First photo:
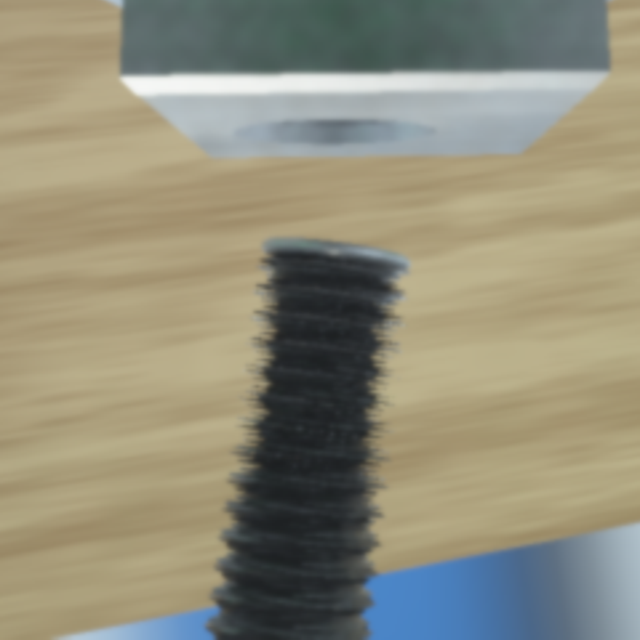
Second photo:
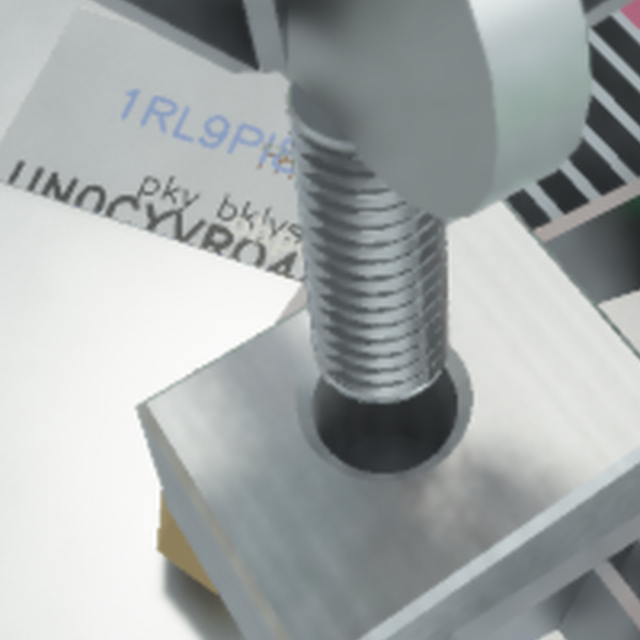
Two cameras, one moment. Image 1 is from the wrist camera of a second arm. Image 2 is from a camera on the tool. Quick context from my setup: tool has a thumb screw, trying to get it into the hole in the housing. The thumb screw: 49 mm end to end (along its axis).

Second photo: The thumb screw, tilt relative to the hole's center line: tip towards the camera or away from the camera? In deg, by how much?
9 degrees towards
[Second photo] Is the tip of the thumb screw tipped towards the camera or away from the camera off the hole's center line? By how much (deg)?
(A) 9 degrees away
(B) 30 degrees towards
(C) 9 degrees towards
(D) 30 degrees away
C
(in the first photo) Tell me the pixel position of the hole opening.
(334, 132)
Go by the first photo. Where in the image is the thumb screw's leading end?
(336, 249)
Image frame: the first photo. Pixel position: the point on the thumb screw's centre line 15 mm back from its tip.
(304, 499)
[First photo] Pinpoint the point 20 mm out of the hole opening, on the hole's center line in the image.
(336, 456)
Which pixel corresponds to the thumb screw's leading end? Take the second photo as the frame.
(381, 349)
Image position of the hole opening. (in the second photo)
(384, 397)
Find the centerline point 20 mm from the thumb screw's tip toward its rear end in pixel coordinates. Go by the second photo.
(368, 153)
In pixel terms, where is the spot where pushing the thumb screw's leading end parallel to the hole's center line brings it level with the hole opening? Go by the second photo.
(384, 398)
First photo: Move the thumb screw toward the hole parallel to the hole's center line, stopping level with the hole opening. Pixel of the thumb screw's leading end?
(335, 132)
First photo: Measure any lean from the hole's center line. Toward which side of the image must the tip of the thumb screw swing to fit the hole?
Left
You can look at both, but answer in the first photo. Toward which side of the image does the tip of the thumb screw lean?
Right
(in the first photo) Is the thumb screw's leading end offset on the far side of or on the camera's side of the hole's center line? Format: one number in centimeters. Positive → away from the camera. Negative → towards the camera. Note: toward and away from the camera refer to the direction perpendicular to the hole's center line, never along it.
0.0
